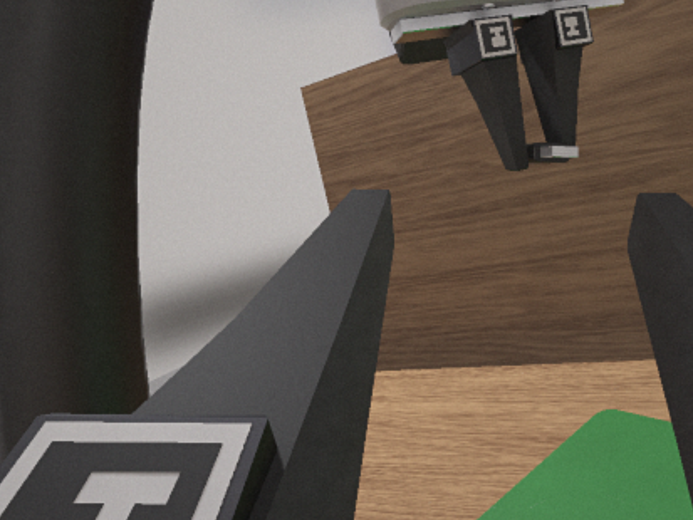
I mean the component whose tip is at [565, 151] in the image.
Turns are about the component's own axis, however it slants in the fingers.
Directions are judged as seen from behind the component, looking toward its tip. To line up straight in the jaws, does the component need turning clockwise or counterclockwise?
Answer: Clockwise
